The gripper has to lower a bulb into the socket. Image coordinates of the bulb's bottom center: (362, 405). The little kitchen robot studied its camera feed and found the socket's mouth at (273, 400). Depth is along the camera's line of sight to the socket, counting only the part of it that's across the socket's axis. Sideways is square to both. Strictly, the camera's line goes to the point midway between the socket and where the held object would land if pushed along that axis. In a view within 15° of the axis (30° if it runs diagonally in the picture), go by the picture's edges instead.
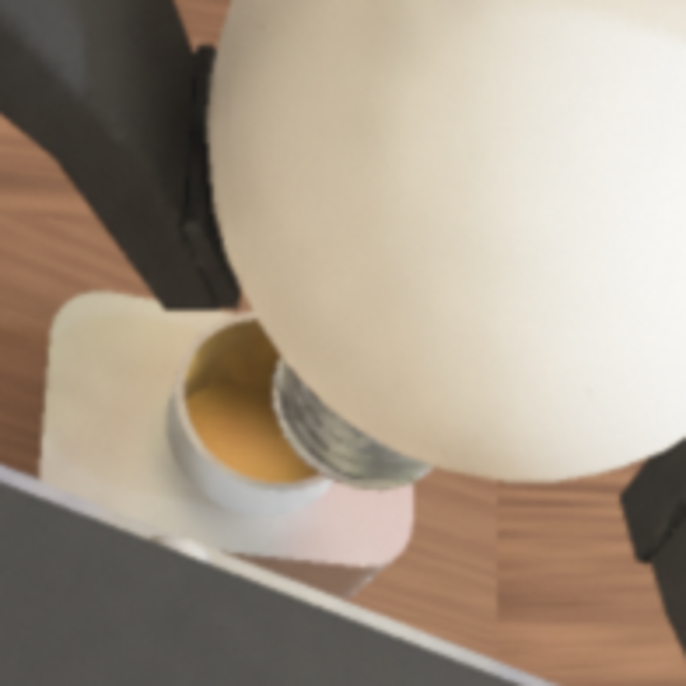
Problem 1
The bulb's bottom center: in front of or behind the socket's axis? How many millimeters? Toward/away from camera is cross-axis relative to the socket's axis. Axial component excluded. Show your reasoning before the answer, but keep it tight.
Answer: Bottom at (362, 405), socket at (273, 400)
Gap along the axis ≈ 28.7 mm
Pushed straight in, it lands at (316, 472)
Its miss has a component of 38.1 px toward the viewer
Scale that way ≈ 5.73 px/mm
Offset = 38.1 / 5.73 = 6.6 mm
Answer: in front, 6.6 mm
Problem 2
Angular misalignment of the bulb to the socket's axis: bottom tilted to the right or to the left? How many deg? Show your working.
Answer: Bottom at (362, 405)
50 mm back along its center line: (491, 221)
If it were straight, that would be at (491, 221)
The difference has a component of 0.0 px to the right
At about 10.09 px/mm, that's 0.0 / 10.09 = 0.0 mm
Its rear end leans asin(0.0 / 50) = 0° that way
Answer: 0°
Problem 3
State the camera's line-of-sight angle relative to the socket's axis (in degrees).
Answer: 25°
